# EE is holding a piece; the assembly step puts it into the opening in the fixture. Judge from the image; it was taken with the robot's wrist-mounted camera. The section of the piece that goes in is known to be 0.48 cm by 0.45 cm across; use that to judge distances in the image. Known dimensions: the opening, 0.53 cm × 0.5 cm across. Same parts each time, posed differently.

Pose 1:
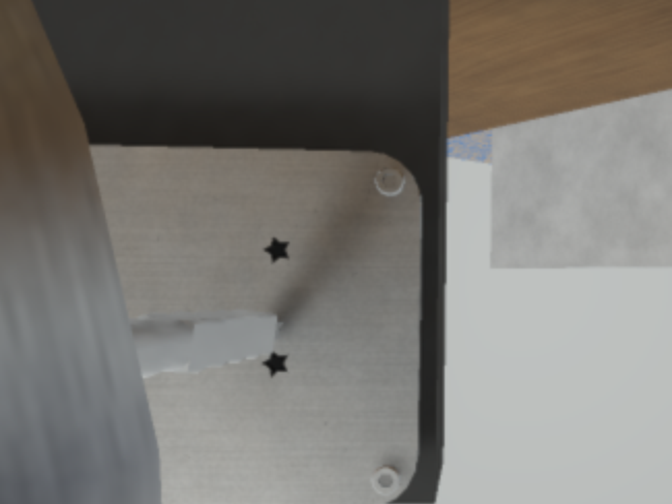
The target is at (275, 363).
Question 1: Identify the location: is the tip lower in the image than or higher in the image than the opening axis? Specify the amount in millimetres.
Higher, 6.2 mm

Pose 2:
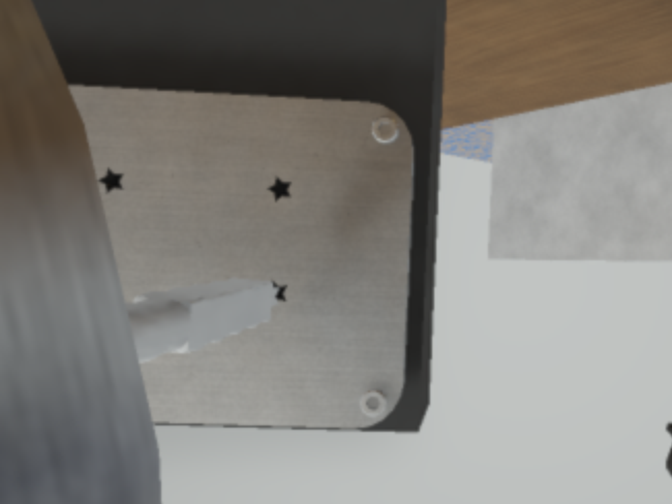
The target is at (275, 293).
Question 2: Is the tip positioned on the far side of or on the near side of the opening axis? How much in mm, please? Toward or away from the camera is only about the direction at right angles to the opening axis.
Near side, 2.0 mm
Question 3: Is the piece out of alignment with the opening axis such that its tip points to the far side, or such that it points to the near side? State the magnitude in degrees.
0°
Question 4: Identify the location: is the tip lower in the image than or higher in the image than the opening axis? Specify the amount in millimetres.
Lower, 0.2 mm

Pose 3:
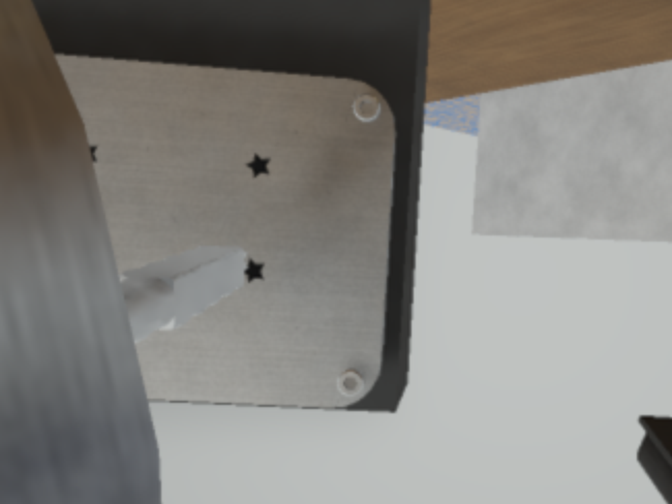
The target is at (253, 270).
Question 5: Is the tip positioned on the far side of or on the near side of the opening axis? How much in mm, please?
Near side, 0.7 mm
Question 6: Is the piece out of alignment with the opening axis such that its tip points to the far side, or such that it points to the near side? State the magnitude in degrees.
Far side, 3°
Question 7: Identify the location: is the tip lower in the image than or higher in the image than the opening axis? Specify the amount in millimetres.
Higher, 2.3 mm

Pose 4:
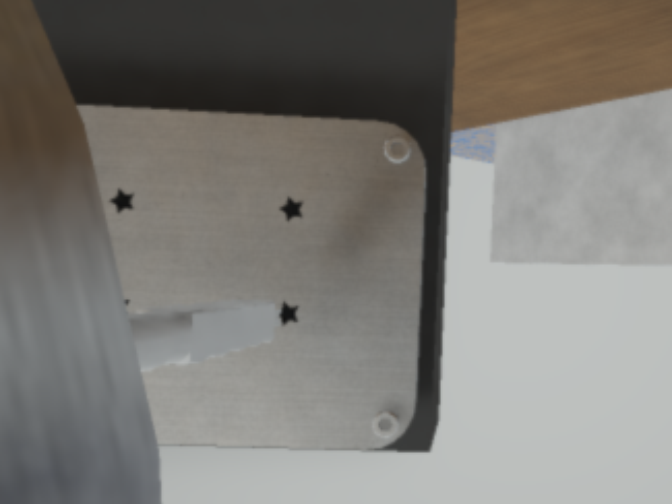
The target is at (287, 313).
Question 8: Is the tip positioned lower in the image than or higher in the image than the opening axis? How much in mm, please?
0.0 mm
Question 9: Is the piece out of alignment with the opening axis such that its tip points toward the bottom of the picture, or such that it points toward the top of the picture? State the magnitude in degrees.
0°
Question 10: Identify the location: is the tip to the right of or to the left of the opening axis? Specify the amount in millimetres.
0.0 mm

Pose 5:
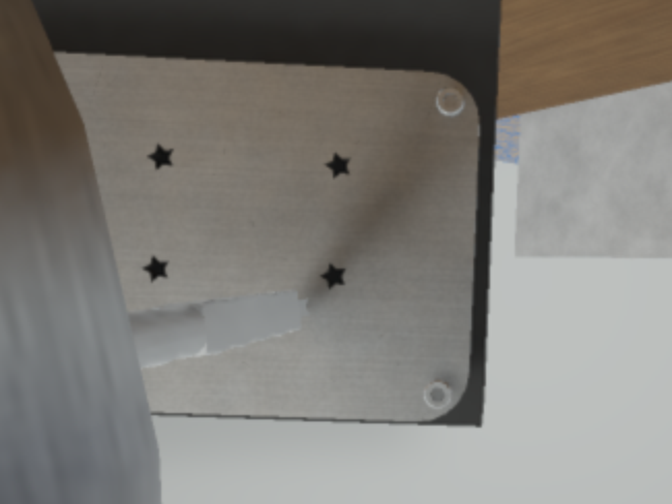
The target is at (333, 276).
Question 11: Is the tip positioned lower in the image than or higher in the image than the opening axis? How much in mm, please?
Lower, 5.8 mm
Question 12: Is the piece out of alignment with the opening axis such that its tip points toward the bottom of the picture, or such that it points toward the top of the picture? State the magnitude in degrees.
Up, 1°
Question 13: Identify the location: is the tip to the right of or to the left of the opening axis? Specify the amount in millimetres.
Left, 5.8 mm

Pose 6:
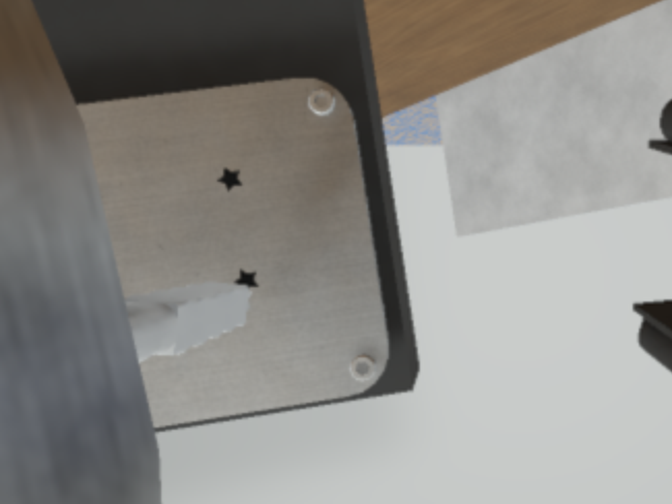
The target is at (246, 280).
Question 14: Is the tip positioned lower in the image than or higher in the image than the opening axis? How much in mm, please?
Lower, 3.0 mm
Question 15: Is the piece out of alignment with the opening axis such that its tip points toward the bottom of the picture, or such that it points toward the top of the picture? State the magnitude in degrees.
Up, 1°
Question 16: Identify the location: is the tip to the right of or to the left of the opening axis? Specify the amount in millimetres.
Right, 3.2 mm

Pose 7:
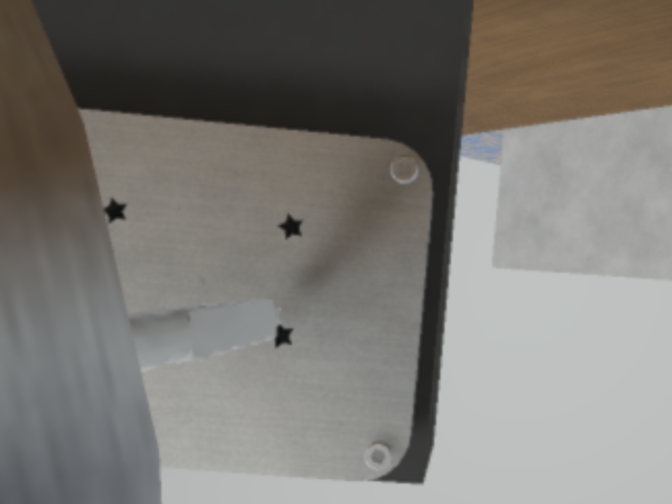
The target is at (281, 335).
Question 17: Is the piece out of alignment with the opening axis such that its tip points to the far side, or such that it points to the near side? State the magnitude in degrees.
0°
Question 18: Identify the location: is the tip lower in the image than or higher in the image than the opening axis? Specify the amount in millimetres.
Higher, 3.9 mm
